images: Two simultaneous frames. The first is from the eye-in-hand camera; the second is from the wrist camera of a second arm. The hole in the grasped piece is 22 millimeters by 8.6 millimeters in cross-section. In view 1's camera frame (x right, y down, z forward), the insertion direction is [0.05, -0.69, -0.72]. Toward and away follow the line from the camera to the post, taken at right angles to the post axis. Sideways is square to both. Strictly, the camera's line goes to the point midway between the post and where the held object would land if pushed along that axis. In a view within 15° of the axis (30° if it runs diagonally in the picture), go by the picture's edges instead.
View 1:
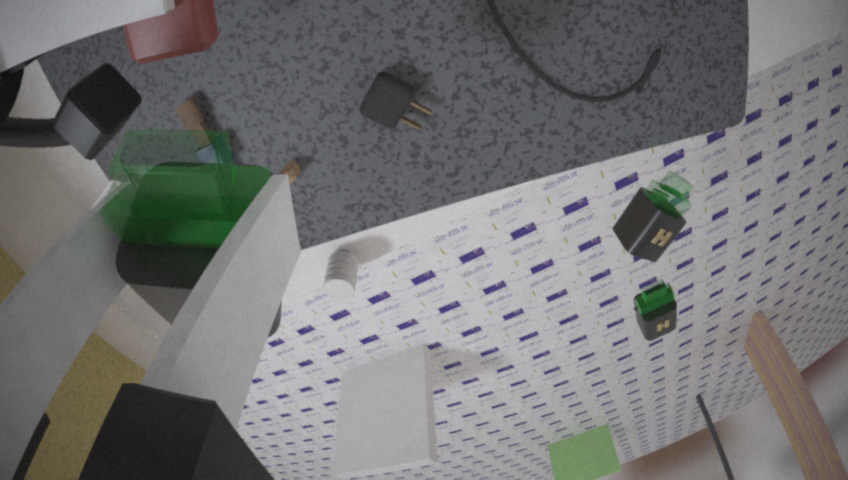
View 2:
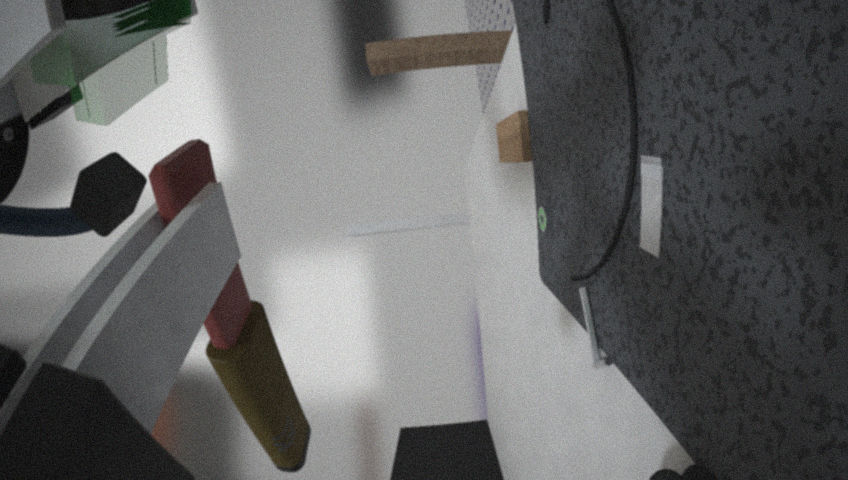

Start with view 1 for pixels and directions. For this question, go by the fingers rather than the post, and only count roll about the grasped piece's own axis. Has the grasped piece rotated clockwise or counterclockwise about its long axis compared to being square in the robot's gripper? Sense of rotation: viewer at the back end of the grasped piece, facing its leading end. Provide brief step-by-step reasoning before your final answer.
Across its leading end, its midline runs from (116, 149) to (221, 151)
Square in the fingers, that would run from (118, 145) to (219, 155)
So it's rolled about 5° clockwise
=> clockwise
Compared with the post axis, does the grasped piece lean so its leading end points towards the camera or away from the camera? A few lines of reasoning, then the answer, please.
Leading end at (165, 149)
30 mm back along its center line: (197, 225)
If it were straight, that would be at (209, 249)
The difference has a component of 22.4 px away from the camera
At about 2.39 px/mm, that's 22.4 / 2.39 = 9.4 mm
Its back end leans asin(9.4 / 30) = 18° that way, so its leading end points towards the camera
=> towards
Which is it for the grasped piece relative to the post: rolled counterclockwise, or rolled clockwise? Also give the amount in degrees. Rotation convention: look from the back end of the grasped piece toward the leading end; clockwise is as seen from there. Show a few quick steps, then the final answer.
Across its leading end, its midline runs from (116, 149) to (221, 151)
Matched to the post, that would run from (117, 147) to (220, 154)
So it's rolled about 3° clockwise
=> 3 degrees clockwise
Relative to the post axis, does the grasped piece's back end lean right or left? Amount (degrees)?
1 degree left
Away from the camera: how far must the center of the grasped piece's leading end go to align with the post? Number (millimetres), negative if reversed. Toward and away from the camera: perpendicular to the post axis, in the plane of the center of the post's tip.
12.2
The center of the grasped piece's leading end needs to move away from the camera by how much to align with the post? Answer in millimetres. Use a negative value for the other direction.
12.2
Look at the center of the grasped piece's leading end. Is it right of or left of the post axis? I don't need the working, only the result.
left
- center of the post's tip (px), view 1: (175, 54)
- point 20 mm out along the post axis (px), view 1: (196, 131)
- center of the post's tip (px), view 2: (178, 151)
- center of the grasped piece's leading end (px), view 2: (123, 98)
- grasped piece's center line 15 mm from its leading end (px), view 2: (117, 42)
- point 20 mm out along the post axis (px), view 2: (163, 70)
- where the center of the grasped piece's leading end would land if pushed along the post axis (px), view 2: (136, 155)
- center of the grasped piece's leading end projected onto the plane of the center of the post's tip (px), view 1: (142, 82)
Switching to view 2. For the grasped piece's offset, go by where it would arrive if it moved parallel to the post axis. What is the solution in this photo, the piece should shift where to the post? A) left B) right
B
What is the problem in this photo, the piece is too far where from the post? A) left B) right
A
